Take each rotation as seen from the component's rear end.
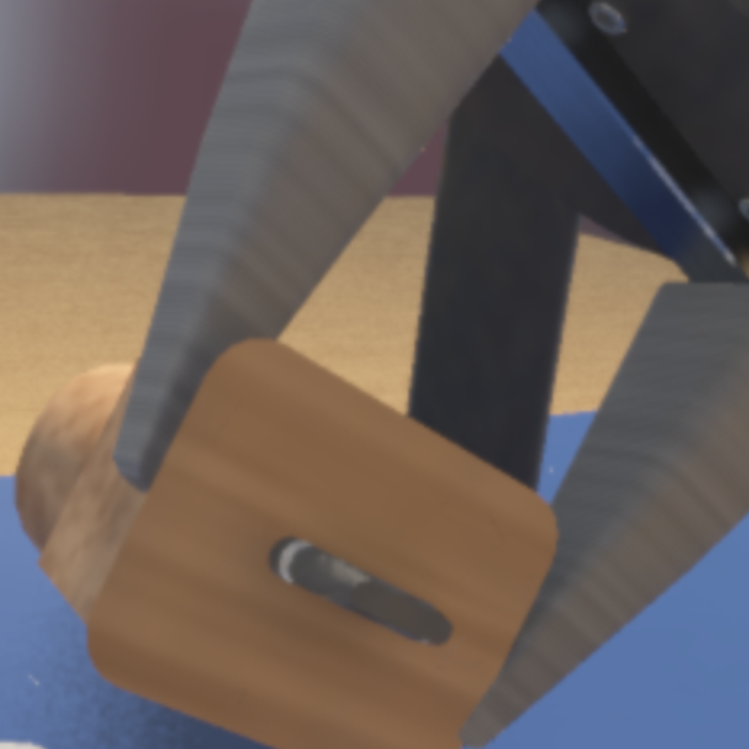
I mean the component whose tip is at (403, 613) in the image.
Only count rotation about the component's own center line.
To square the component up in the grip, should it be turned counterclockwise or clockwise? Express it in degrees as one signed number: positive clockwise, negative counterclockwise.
-12
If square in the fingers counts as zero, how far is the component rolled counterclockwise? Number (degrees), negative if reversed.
-12
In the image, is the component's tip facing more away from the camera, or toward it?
toward
